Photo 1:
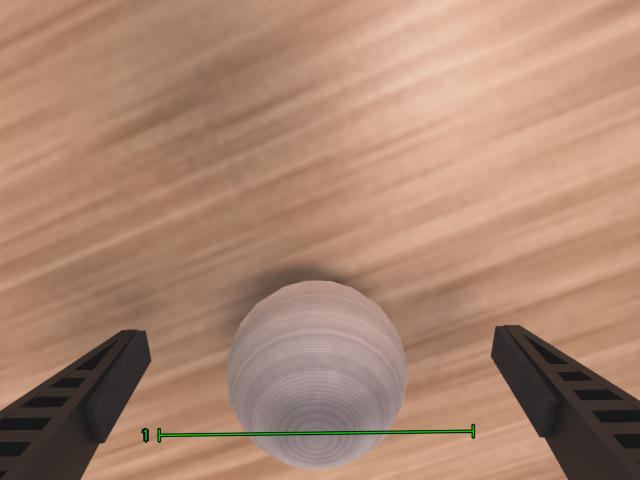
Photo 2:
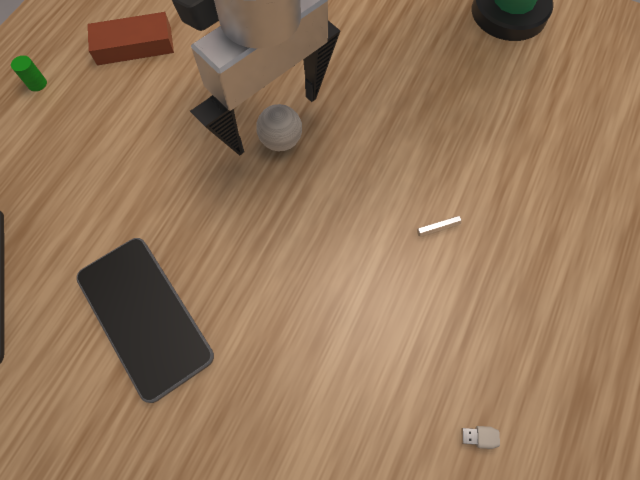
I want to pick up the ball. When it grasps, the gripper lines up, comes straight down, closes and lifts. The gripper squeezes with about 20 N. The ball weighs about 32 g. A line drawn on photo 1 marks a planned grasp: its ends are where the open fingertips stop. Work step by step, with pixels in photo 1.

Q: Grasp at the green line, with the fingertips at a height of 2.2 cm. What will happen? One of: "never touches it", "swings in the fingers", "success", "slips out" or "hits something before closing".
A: Open fingertips: [159, 435] and [473, 431]
Way in: clear.
The fingers overlap it by 1.5 cm from their tips.
They meet a corner or a slope.
That's too steep for friction to hold.
Answer: slips out
